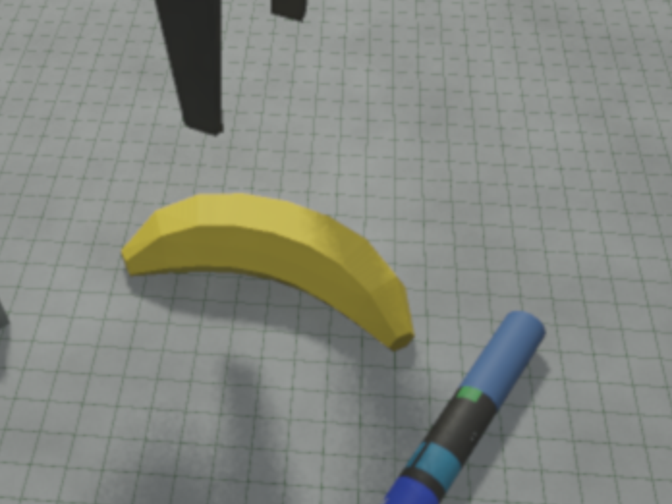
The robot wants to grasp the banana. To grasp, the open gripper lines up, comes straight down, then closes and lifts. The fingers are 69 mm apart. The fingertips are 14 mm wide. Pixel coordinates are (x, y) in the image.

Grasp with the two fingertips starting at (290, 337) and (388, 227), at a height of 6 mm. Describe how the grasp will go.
It's held firmly, and lifts cleanly.
